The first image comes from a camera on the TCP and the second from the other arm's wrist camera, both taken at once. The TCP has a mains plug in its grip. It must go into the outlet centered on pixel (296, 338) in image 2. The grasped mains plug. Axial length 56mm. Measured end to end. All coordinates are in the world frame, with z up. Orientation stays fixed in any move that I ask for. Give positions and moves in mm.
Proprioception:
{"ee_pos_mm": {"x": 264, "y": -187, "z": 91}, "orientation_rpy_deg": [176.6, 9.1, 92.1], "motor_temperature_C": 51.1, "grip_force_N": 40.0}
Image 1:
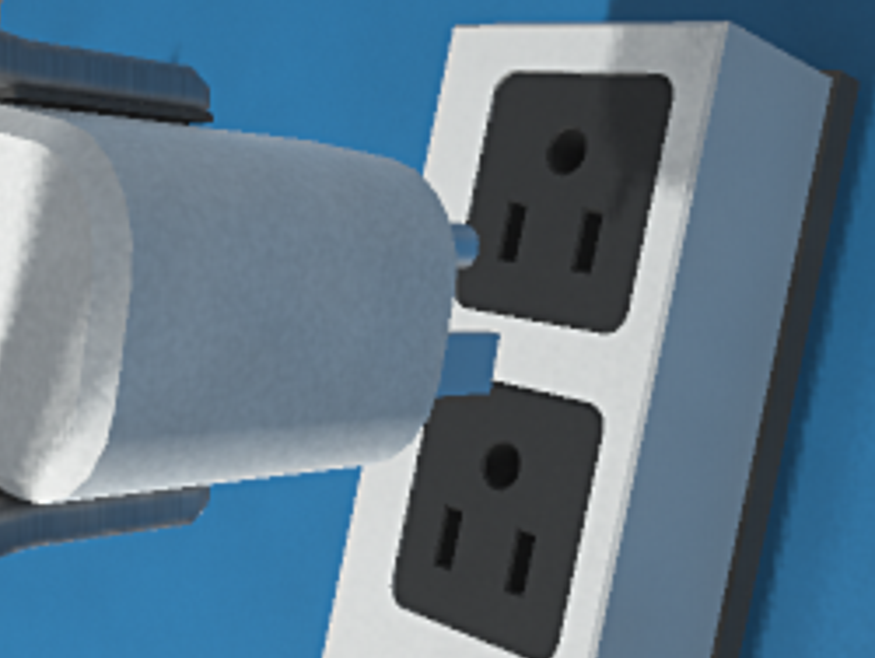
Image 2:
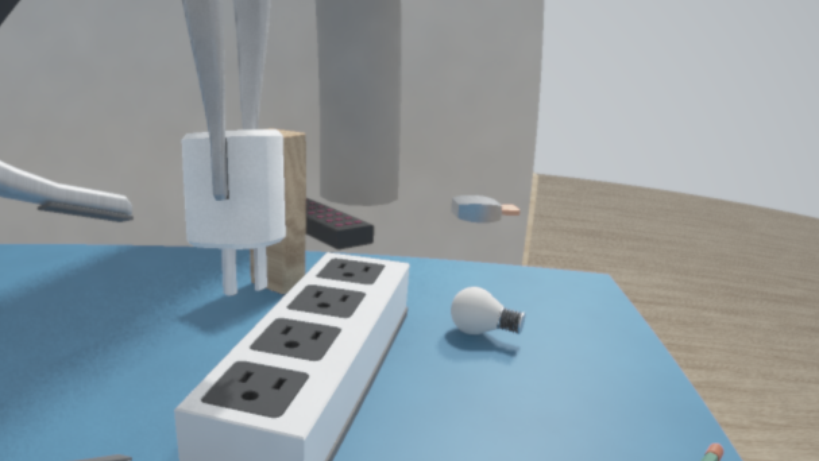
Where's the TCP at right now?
{"x": 264, "y": -187, "z": 91}

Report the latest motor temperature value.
51.1 C

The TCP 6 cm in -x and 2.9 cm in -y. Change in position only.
{"x": -60, "y": -29, "z": 0}
